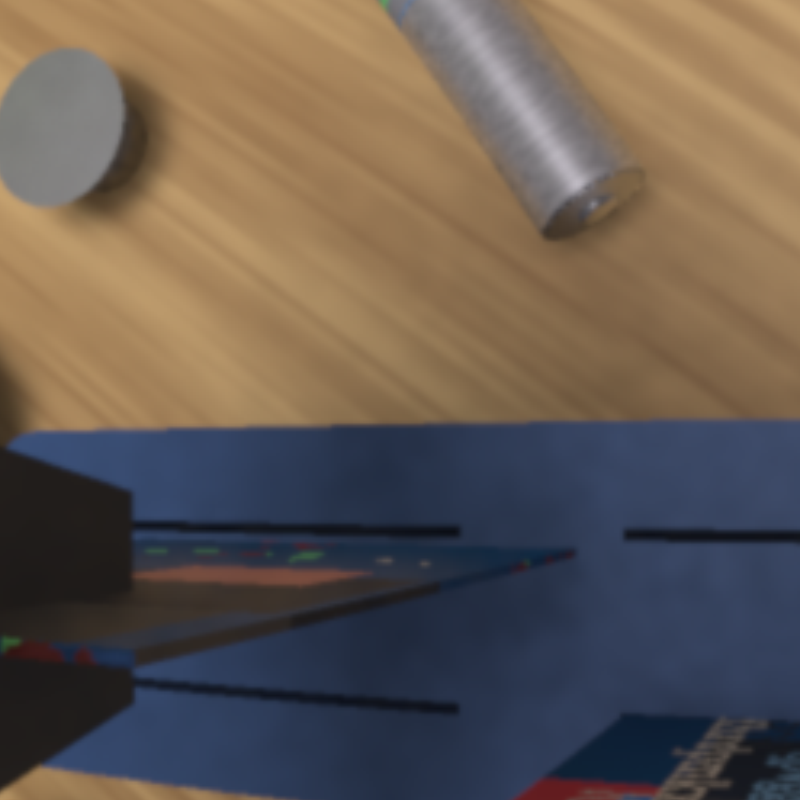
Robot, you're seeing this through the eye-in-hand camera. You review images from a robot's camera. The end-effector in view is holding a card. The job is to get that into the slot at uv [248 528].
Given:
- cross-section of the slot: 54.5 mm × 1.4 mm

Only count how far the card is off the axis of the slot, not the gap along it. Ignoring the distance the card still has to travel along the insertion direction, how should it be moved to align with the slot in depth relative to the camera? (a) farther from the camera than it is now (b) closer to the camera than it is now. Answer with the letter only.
a
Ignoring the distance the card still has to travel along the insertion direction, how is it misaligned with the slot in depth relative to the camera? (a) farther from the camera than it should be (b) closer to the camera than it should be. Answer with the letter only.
b
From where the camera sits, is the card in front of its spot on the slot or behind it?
in front
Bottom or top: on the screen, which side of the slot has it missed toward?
bottom
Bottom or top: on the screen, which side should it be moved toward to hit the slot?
top
